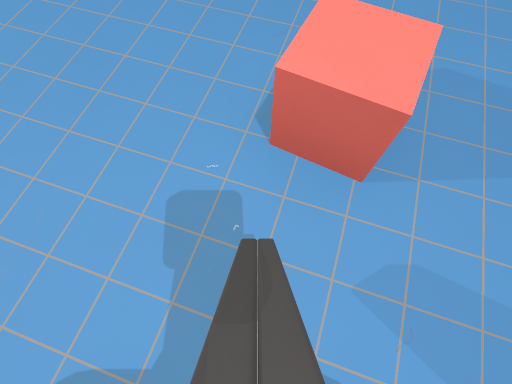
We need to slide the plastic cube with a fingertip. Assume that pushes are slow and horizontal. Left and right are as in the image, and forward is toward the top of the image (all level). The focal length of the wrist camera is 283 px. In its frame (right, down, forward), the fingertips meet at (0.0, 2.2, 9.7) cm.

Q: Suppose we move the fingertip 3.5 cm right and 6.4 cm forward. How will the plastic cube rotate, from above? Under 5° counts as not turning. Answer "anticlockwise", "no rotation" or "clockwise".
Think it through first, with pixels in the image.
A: The push goes from (257, 257) to (336, 109).
In the image, it goes mostly up.
The center of mass is at (344, 93). Projected to the push's height, it's at (349, 79).
The push's line passes through the center of mass.
Pushing up, through the center of mass, slides it with almost no turn.
Answer: no rotation

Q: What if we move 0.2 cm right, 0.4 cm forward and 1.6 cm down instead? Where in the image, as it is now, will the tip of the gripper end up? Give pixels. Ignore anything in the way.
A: (261, 256)

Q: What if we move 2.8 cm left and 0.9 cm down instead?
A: (182, 262)

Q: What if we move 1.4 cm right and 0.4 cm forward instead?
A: (297, 246)

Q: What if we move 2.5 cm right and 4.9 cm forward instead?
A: (317, 137)

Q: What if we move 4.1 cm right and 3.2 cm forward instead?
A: (363, 174)

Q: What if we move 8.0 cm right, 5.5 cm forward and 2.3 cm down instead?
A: (418, 154)
